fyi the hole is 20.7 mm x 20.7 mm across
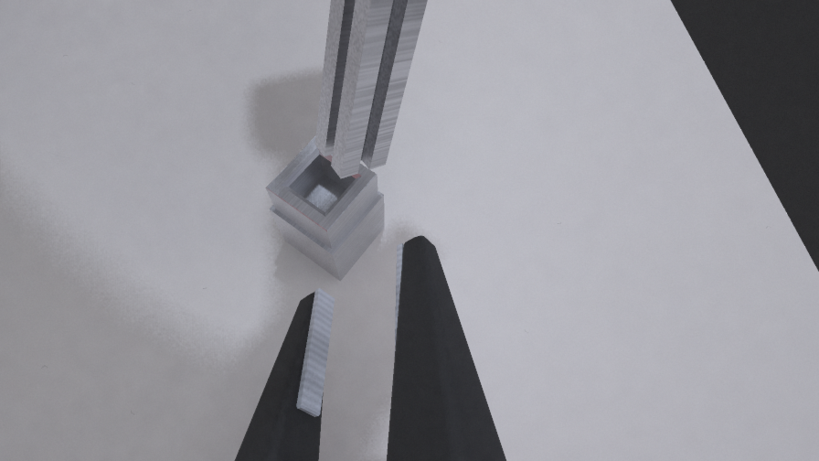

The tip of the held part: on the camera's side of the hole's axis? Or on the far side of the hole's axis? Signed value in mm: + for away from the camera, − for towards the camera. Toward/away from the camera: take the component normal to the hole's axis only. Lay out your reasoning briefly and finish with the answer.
Tip at [350, 154], hole at [321, 180]
Gap along the axis ≈ 26.0 mm
Pushed straight in, it lands at [354, 186]
Its miss has a component of 11.2 px towards the camera
Scale that way ≈ 2.03 px/mm
Offset = 11.2 / 2.03 = 5.5 mm
Answer: -5.5
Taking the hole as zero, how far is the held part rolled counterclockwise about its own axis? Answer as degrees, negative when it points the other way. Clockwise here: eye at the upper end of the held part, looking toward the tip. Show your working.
Across its tip, its midline runs from [327, 161] to [371, 148]
Matched to the hole, that would run from [333, 167] to [365, 142]
So it's rolled about 21° clockwise
Answer: -21
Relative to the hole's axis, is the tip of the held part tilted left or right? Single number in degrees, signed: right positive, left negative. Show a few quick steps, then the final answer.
Tip at [350, 154]
50 mm back along its center line: [371, 37]
If it were straight, that would be at [338, 66]
The difference has a component of 39.6 px right
At about 3.26 px/mm, that's 39.6 / 3.26 = 12.1 mm
Its upper end leans asin(12.1 / 50) = 14° that way, so its tip points left
Answer: -14
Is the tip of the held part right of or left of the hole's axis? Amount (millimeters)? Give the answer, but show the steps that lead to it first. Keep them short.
Tip at [350, 154], hole at [321, 180]
Gap along the axis ≈ 26.0 mm
Pushed straight in, it lands at [354, 186]
Its miss has a component of 31.0 px right
Scale that way ≈ 2.32 px/mm
Offset = 31.0 / 2.32 = 13.4 mm
Answer: Right, 13.4 mm
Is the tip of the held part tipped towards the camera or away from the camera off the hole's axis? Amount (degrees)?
Towards, 14°
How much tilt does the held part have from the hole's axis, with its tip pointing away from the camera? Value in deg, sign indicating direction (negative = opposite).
-14
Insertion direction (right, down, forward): [-0.03, 0.40, 0.92]
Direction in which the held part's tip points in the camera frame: [-0.22, 0.63, 0.74]
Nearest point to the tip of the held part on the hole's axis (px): [313, 148]
